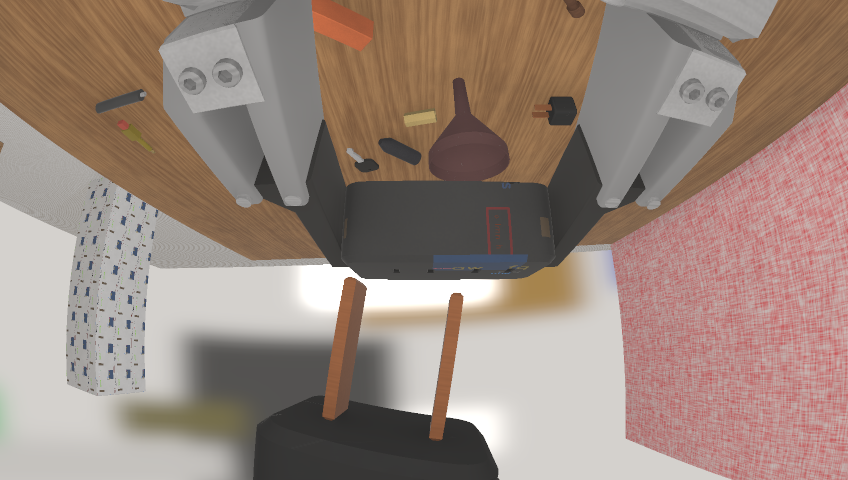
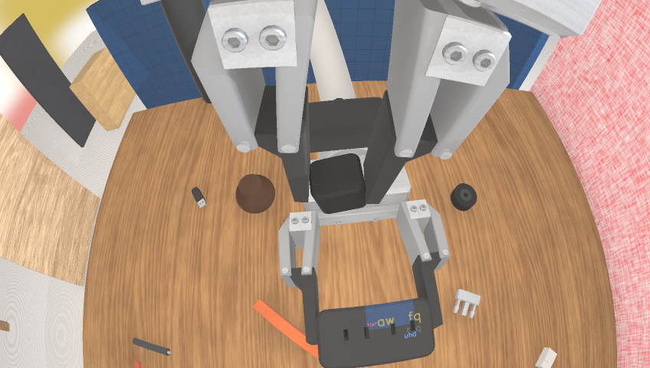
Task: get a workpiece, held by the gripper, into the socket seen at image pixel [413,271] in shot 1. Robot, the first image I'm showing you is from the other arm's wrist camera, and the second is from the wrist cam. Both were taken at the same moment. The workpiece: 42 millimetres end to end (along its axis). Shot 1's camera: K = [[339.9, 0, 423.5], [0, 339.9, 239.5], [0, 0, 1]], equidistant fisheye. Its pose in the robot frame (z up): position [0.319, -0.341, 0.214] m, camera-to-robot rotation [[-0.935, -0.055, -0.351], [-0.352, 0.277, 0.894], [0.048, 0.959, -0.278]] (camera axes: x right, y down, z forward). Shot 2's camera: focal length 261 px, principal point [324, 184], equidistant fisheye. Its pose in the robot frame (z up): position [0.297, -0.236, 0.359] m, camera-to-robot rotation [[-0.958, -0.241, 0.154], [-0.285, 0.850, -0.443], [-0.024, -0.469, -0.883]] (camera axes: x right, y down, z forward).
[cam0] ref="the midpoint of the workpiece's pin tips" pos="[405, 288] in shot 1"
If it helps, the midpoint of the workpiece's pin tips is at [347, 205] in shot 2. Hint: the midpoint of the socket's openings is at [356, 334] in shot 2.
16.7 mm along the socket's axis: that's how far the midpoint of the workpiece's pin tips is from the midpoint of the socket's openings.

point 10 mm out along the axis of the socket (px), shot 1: [413, 298]
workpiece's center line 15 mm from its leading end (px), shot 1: [387, 405]
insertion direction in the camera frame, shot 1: [0.00, -0.96, 0.27]
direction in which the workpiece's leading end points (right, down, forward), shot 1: [0.15, -0.95, 0.26]
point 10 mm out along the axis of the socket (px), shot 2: [357, 335]
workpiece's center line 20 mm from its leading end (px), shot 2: [342, 192]
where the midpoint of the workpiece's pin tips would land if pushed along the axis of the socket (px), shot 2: [346, 214]
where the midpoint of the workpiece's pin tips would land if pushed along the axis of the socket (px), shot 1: [407, 167]
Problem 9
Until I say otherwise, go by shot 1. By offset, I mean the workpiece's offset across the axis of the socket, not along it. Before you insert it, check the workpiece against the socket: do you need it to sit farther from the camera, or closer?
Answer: Farther
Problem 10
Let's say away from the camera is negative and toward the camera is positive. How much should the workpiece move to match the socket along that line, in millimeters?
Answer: -80.6 mm
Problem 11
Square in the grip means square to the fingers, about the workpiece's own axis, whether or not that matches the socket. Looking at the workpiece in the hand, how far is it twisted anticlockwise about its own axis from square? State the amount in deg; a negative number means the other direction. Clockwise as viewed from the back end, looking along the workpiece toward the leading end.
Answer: 7.6
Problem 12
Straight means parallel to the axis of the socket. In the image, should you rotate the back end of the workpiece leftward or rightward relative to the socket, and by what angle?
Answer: Rightward, 8.5°
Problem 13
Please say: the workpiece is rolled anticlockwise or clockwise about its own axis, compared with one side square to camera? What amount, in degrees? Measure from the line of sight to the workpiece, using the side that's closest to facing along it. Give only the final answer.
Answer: 6.5° anticlockwise
